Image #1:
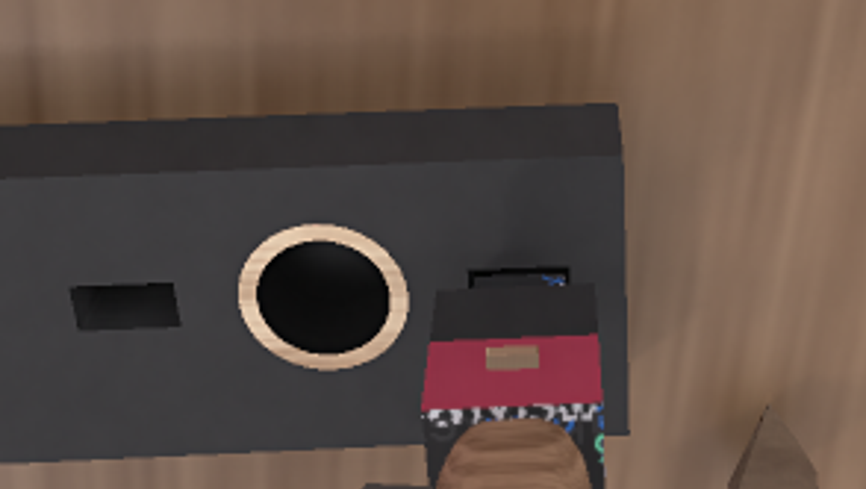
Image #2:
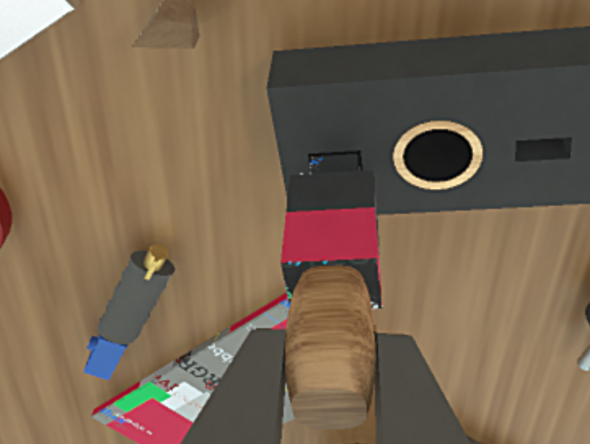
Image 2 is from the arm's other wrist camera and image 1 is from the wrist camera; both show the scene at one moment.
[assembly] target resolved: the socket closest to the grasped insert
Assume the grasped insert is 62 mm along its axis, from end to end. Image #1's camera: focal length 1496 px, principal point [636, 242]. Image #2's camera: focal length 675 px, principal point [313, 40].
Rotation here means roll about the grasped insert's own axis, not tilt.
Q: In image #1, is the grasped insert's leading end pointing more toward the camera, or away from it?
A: away

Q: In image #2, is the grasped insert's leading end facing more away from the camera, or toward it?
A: away

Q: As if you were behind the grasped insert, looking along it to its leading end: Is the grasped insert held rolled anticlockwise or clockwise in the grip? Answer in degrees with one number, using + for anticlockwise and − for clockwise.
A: 7
